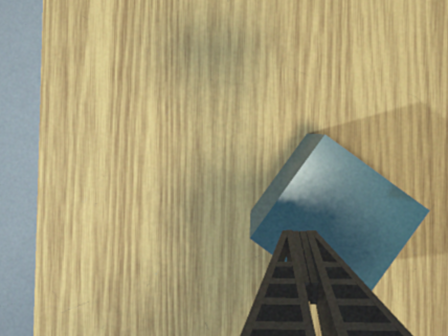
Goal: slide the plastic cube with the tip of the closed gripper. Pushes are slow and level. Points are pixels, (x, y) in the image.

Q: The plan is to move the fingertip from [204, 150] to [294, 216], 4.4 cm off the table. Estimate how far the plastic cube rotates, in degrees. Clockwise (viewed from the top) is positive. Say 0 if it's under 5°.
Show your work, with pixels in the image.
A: In the image, it goes mostly right.
The center of mass is at [326, 210]. Projected to the push's height, it's at [332, 216].
The push's line passes below the center of mass.
Pushing right, below the center of mass, turns it counterclockwise.
Answer: -22
